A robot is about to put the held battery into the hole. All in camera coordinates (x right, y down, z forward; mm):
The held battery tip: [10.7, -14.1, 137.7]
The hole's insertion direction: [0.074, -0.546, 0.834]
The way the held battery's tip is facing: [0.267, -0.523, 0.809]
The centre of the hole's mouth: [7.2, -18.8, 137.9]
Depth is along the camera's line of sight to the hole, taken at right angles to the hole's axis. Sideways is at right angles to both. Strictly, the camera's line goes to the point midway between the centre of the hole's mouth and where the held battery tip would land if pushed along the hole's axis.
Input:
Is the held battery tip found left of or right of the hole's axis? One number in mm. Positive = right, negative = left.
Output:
+4

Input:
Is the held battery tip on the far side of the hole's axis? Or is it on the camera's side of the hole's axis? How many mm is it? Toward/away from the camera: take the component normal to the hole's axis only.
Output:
Far side, 4 mm

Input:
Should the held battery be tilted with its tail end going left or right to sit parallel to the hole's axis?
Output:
Right
